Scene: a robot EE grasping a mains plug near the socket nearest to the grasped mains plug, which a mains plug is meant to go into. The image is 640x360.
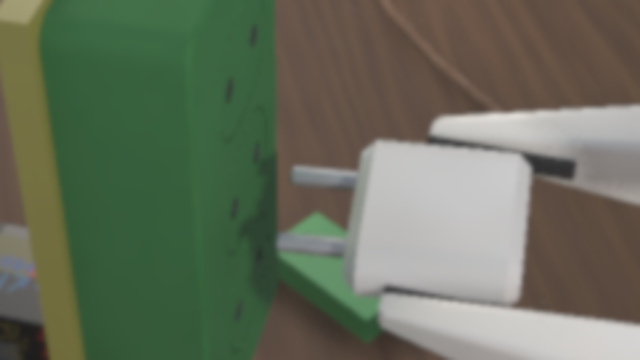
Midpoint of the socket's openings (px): [245, 180]
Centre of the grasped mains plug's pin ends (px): [284, 207]
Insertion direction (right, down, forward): [-0.95, -0.17, 0.25]
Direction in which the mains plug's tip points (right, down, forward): [-0.97, -0.10, 0.21]
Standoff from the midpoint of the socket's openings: 1.05 cm
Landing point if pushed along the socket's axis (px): [239, 200]
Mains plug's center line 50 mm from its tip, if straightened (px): [509, 246]
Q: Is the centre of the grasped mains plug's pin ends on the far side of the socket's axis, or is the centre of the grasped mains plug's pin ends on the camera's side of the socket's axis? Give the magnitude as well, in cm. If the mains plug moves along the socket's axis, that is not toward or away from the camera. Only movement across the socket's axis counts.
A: Can't tell exactly from this view: probably between 1.20 cm to the camera's side and 0.00 cm. I'd look again from closer, or from another side.
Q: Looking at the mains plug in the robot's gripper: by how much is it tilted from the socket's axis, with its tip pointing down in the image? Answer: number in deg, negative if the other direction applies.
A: 3.8
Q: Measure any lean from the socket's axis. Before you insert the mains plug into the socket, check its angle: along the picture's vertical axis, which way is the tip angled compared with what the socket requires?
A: Down
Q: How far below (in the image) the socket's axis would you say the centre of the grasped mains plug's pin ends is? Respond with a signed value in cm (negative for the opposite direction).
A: 0.47
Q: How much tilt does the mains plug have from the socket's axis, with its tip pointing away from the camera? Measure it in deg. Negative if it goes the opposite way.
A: -2.6
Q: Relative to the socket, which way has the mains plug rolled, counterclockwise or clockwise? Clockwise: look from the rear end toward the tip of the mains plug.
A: Counterclockwise
